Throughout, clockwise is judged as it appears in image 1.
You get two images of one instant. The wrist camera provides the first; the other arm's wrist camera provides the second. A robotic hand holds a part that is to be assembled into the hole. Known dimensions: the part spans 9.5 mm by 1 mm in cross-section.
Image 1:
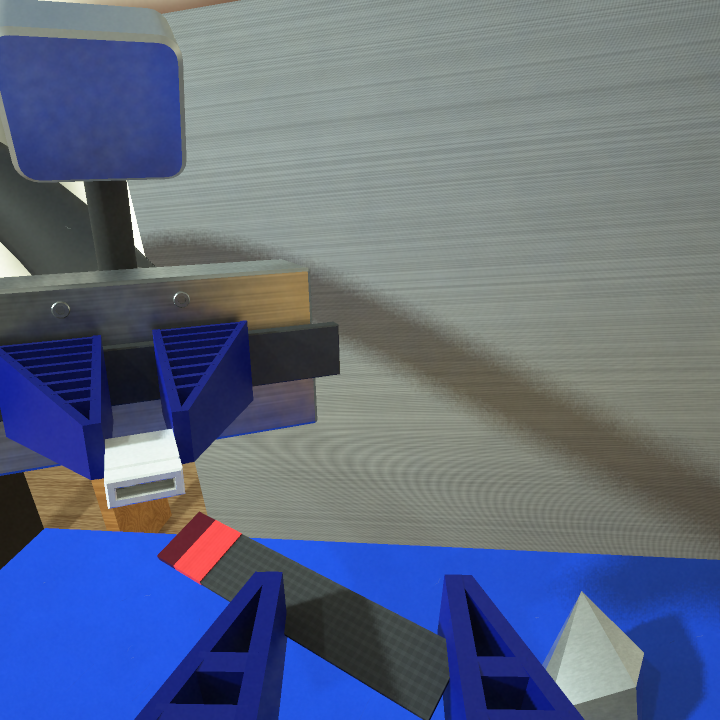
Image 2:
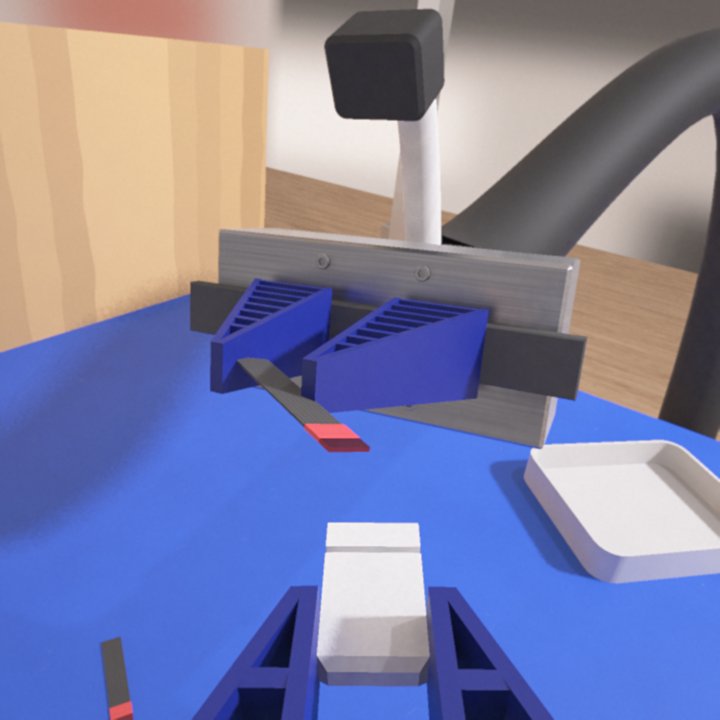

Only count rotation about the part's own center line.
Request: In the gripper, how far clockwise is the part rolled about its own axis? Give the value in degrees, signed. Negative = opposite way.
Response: -19

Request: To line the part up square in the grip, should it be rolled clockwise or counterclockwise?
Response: Clockwise

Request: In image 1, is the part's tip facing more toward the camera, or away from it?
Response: Away
